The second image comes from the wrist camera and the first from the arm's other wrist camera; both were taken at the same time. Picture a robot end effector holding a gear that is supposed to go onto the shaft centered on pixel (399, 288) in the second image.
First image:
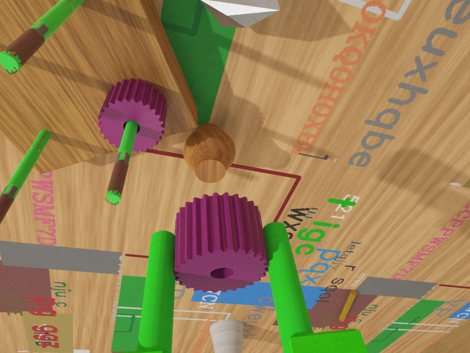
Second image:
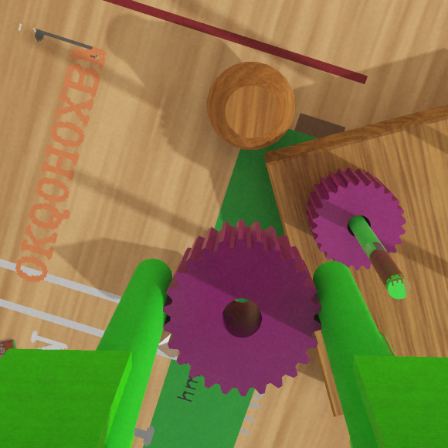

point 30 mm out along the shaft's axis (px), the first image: [94, 270]
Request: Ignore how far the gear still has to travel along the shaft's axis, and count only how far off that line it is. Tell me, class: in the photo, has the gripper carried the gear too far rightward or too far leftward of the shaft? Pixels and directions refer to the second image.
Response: It has carried it too far leftward.
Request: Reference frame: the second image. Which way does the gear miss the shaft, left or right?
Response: left
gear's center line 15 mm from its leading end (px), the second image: [242, 307]
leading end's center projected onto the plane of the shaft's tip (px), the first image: [217, 200]
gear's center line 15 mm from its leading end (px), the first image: [220, 255]
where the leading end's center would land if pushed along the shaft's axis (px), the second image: [242, 270]
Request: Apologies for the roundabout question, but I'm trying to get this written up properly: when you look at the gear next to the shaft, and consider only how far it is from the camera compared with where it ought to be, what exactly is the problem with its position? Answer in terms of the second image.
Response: It's too close to the camera
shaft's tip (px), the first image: [112, 199]
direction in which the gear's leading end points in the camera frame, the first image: [-0.10, -0.75, 0.66]
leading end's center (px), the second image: [242, 285]
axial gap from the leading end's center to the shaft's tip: 9 mm
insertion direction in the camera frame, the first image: [-0.10, -0.65, 0.75]
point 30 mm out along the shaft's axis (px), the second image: [441, 354]
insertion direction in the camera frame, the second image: [0.04, -0.18, 0.98]
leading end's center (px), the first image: [218, 218]
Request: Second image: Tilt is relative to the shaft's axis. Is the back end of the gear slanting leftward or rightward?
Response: It slants rightward.
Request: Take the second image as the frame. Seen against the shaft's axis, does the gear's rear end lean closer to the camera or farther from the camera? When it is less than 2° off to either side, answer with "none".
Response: closer
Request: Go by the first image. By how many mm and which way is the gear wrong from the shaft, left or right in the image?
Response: 39 mm right
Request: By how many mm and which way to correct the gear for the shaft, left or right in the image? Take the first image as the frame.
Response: 39 mm left
